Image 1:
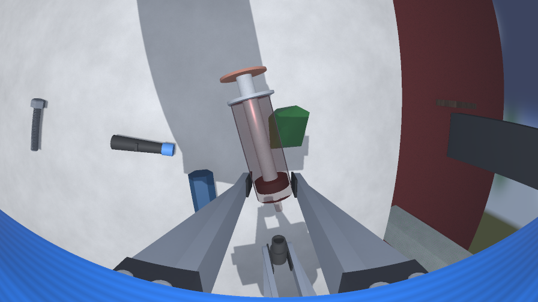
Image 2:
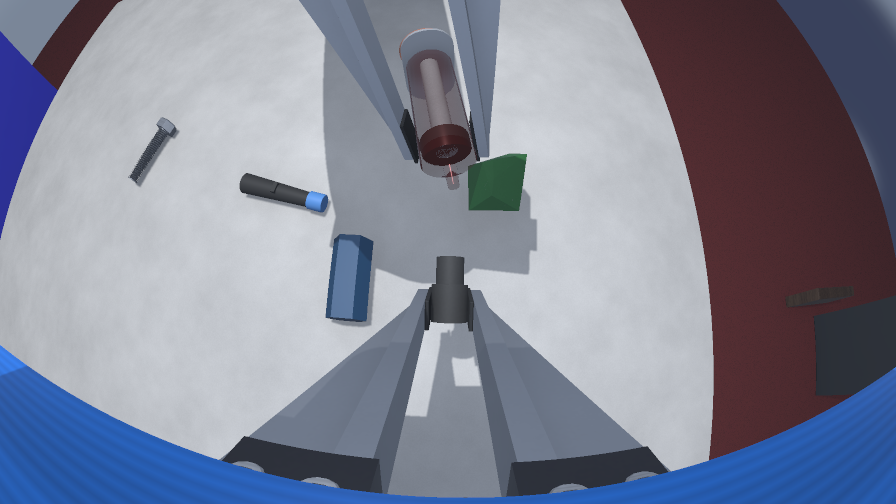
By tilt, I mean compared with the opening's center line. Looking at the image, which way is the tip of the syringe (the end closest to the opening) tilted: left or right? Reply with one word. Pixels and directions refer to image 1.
right

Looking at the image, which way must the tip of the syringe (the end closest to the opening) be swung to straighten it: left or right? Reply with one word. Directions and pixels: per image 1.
left

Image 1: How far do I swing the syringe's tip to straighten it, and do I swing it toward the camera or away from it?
11°, away from the camera

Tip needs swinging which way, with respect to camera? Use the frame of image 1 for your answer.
Away from the camera.

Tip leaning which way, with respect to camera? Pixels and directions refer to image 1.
Toward the camera.
